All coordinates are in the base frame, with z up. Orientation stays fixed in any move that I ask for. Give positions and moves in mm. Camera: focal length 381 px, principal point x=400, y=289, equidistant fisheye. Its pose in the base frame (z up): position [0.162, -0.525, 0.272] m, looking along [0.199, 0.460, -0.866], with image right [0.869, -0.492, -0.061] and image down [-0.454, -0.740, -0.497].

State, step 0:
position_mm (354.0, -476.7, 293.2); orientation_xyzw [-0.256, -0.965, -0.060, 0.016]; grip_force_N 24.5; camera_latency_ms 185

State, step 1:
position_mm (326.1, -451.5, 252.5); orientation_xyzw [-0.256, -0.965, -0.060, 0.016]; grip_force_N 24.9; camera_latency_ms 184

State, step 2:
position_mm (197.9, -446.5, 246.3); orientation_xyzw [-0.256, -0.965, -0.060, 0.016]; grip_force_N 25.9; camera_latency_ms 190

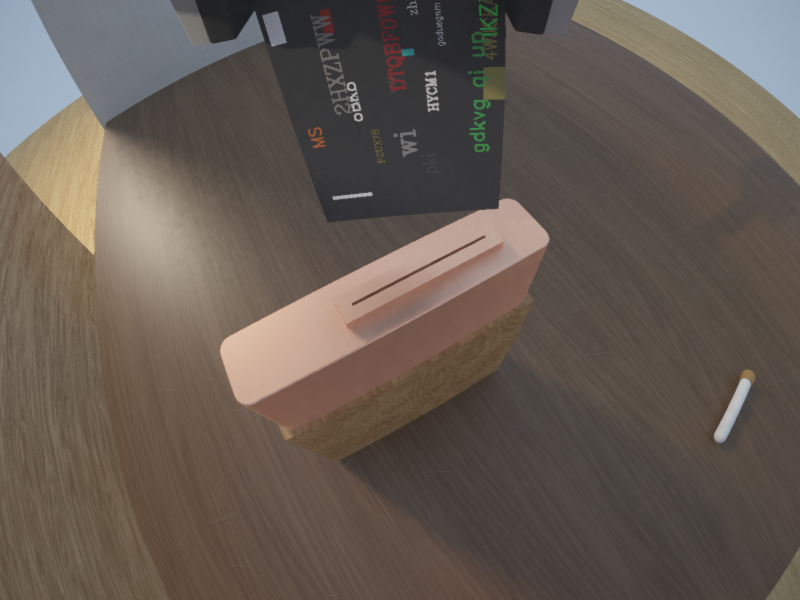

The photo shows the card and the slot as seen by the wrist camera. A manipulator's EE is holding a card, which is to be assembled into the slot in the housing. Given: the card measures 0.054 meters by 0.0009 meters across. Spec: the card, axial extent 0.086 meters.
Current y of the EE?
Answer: -446.5

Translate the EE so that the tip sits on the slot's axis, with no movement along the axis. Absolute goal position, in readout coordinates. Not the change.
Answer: (197.0, -453.6, 246.3)

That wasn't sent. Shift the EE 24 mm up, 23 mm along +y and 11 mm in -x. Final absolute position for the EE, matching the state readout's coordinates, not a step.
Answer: (186.9, -423.5, 270.3)
